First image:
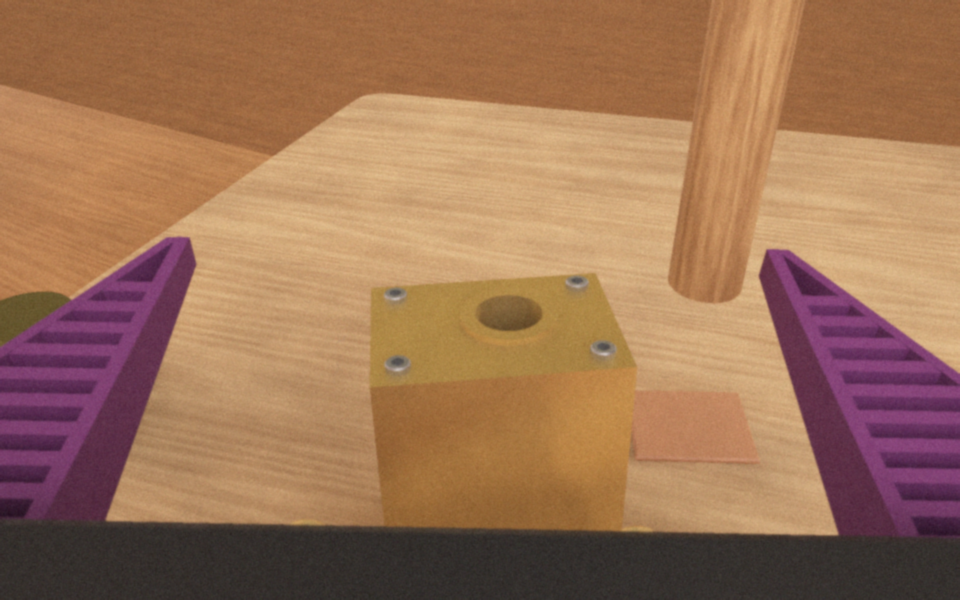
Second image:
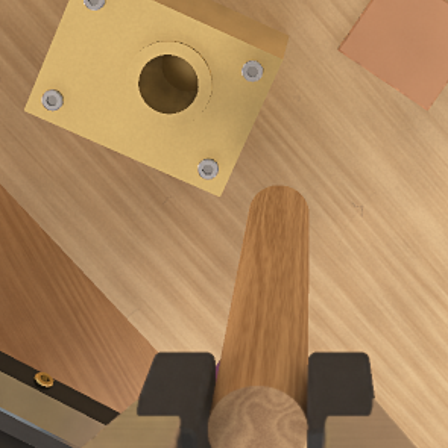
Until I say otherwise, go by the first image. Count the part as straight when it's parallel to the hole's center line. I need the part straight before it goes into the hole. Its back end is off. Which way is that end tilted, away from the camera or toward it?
Toward the camera.
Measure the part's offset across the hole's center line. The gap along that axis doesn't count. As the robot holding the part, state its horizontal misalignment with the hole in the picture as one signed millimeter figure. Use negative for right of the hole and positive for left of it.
-38.6 mm
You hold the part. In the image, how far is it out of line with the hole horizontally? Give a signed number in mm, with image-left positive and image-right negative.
-38.6 mm
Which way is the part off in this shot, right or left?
It's off to the right.
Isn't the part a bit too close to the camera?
Yes
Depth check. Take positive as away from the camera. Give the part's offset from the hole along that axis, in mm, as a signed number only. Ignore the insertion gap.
-5.1
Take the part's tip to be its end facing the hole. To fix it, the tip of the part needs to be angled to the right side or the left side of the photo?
It needs to be angled to the right side.
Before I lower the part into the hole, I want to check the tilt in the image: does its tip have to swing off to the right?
Yes
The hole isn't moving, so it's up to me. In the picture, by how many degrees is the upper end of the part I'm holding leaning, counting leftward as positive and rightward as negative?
-2°
